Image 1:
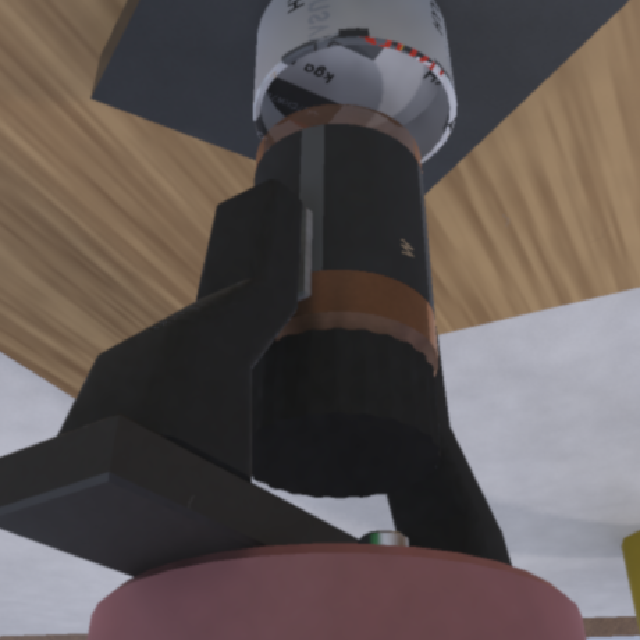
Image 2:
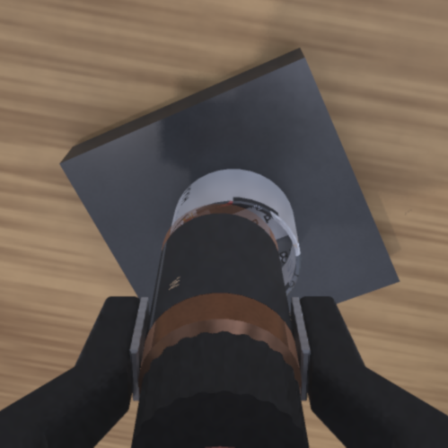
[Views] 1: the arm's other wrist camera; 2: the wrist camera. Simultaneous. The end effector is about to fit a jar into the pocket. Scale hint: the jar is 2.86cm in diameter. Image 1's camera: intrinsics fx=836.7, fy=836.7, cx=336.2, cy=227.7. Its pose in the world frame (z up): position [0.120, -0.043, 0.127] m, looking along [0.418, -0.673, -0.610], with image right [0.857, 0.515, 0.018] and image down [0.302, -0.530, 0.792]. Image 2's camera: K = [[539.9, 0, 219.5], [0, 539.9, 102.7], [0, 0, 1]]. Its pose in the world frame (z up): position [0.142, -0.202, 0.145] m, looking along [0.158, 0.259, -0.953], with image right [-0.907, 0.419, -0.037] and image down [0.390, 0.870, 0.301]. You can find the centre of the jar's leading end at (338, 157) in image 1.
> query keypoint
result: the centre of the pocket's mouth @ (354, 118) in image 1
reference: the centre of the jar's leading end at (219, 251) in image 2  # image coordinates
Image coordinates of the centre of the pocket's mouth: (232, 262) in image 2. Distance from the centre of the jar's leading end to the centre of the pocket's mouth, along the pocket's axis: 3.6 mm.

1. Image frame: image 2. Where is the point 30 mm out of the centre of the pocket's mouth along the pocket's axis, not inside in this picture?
(230, 347)
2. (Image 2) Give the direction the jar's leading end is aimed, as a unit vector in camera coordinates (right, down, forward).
[0.00, -0.30, 0.95]
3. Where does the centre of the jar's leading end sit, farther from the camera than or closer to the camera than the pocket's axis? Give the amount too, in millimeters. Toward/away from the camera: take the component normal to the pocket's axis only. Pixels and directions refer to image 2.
5.6 mm closer
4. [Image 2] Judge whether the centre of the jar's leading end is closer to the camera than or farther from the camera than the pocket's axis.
closer
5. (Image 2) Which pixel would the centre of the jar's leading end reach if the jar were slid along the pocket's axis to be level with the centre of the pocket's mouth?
(220, 243)
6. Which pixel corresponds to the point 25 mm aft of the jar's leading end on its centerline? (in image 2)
(219, 320)
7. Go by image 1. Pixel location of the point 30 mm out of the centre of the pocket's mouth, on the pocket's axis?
(361, 260)
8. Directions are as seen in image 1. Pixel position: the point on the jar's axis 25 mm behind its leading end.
(338, 272)
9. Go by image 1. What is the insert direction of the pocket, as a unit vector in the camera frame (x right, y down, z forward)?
[-0.02, -0.79, 0.61]
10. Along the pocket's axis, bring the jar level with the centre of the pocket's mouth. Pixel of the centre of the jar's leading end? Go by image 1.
(338, 142)
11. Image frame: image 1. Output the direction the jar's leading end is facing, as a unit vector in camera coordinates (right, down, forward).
[0.00, -0.77, 0.64]
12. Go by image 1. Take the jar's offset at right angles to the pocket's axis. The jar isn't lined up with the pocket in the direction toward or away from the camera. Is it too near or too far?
Too far
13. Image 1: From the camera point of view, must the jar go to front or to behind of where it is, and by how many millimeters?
To front, 5.7 mm
